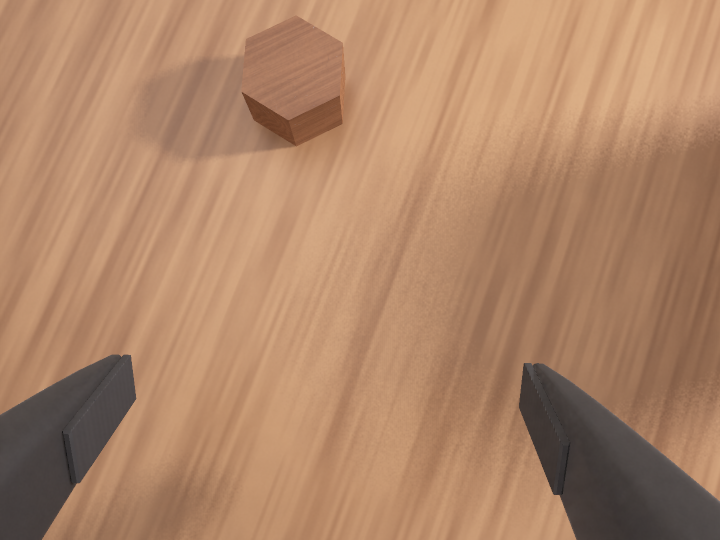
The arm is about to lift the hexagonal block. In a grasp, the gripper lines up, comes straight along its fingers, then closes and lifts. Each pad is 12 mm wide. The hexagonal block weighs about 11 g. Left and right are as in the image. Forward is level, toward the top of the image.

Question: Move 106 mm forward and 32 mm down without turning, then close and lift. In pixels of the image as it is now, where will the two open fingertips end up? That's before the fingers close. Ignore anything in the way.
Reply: (191, 40) and (481, 43)

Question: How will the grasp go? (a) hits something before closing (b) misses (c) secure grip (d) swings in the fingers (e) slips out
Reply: c

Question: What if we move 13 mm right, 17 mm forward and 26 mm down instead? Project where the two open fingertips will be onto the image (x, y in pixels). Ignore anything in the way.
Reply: (217, 316) and (542, 322)

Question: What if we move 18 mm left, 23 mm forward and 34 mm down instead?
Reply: (122, 298) and (430, 304)

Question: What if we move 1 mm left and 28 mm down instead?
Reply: (165, 377) and (491, 384)
